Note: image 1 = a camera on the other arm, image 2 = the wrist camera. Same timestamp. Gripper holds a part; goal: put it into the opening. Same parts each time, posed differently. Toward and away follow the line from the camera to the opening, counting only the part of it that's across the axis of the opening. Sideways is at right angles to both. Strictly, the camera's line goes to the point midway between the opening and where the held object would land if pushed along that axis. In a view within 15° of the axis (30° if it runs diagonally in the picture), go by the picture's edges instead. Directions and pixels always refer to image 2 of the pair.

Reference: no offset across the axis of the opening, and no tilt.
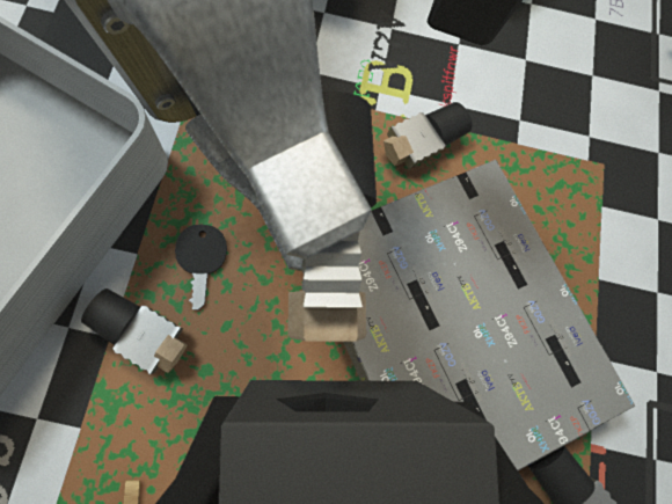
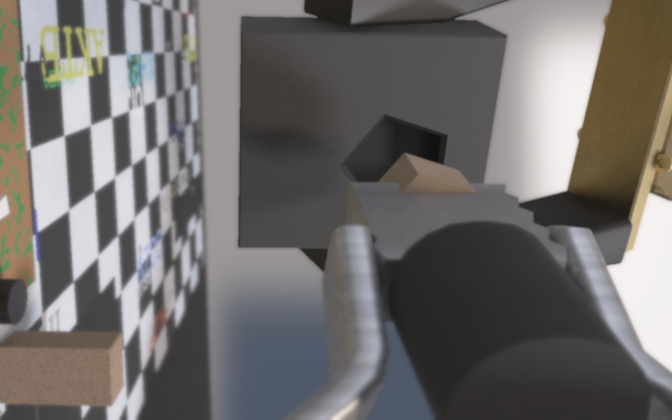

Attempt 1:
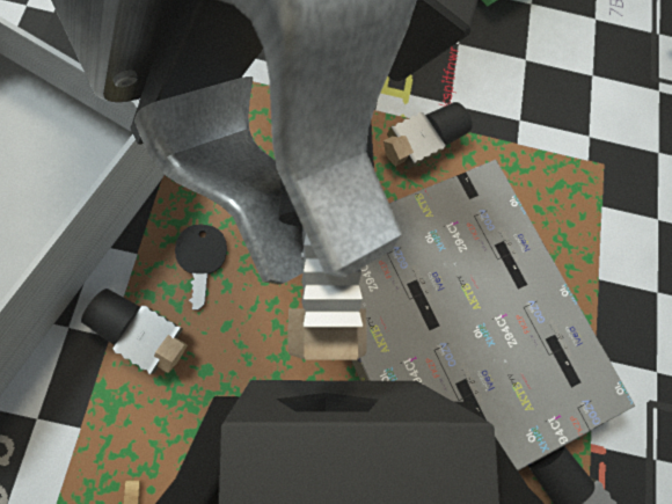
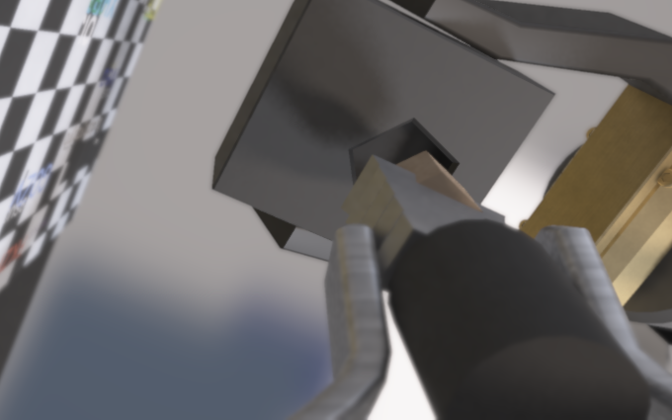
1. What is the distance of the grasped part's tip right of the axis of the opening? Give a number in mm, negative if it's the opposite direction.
0.0
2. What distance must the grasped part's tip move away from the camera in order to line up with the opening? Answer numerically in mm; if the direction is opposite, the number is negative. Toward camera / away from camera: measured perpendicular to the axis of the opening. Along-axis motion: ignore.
0.0
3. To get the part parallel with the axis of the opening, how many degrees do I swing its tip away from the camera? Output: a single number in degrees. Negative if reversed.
0
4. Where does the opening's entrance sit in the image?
[400, 173]
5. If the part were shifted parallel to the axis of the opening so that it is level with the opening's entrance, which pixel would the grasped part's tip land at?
[400, 173]

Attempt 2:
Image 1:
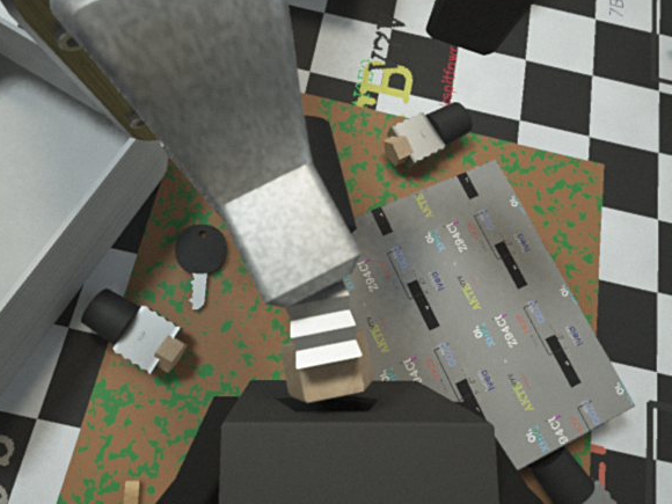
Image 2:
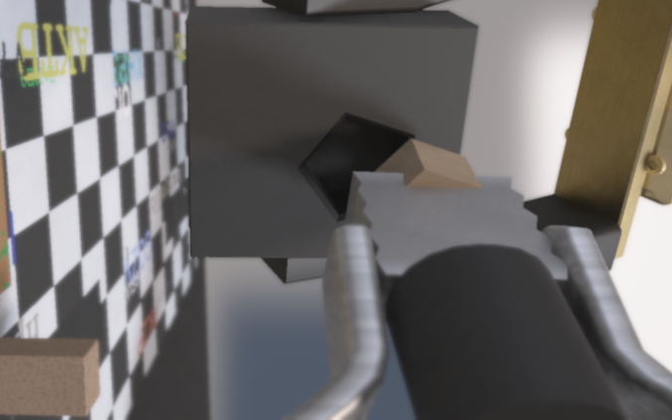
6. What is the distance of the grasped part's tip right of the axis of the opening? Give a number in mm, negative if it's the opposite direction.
7.8
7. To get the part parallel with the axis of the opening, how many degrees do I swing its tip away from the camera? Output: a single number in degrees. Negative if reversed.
9
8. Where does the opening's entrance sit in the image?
[360, 169]
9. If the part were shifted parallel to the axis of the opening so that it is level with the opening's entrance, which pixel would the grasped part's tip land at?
[411, 168]

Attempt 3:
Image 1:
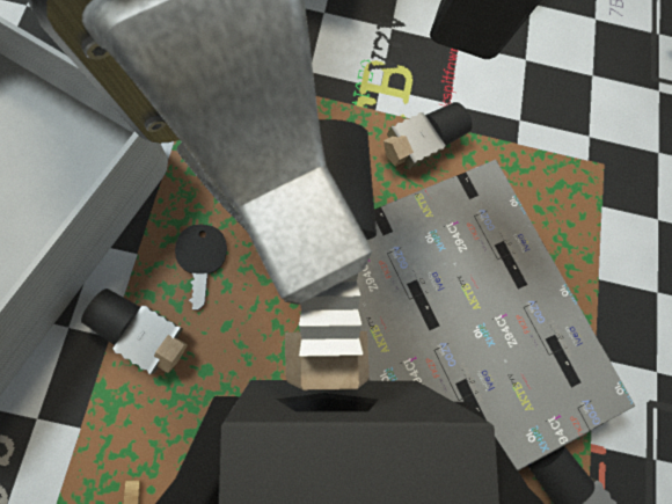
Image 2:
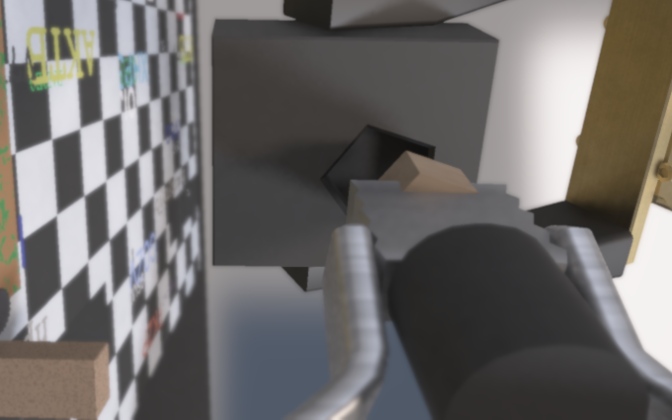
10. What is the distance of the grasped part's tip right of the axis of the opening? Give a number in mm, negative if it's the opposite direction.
3.9
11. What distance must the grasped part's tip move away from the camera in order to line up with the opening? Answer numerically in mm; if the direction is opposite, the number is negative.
-2.8
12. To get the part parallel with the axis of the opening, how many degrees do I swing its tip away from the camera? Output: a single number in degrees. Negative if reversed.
1
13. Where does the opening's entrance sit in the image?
[381, 179]
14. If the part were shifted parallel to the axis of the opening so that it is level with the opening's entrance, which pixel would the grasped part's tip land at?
[408, 182]

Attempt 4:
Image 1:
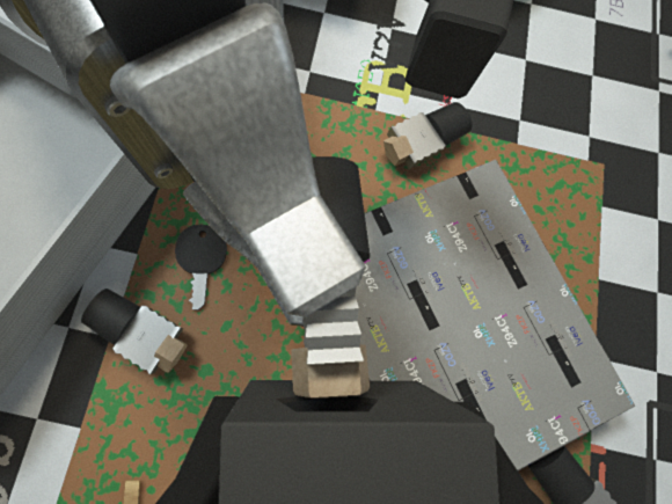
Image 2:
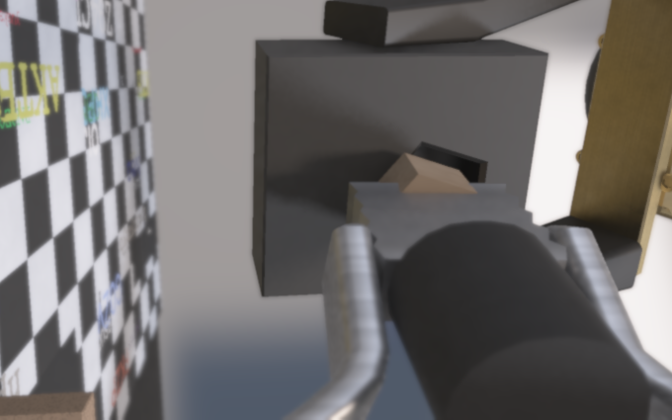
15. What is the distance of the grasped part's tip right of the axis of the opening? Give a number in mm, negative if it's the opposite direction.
-2.2
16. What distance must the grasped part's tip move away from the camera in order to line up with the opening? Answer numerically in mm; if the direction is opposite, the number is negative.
3.8
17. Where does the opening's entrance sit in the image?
[434, 198]
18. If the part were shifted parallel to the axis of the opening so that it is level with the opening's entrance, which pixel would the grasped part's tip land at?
[411, 192]

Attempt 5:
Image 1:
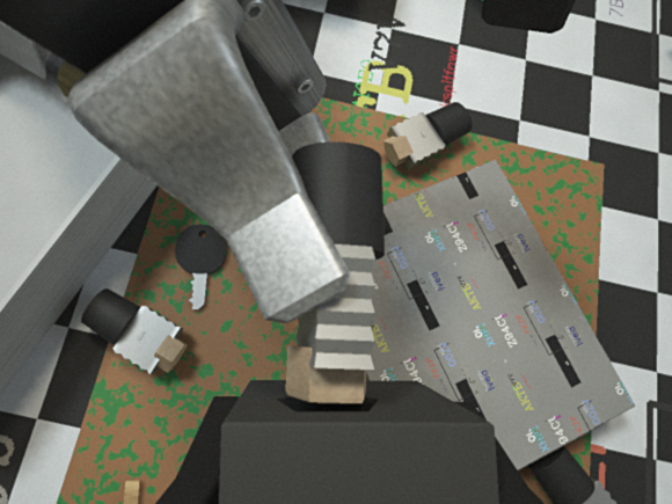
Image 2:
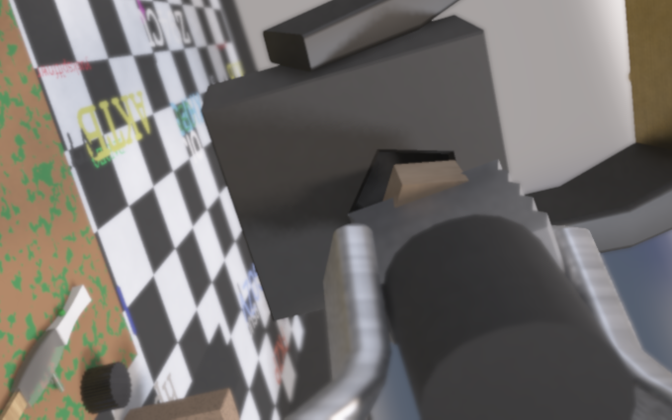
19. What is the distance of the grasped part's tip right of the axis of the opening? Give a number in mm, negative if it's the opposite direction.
2.1
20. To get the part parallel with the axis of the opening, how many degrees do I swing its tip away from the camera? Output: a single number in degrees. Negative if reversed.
-3
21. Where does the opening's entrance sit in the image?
[410, 197]
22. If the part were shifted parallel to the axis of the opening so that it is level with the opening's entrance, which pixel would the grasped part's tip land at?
[422, 195]
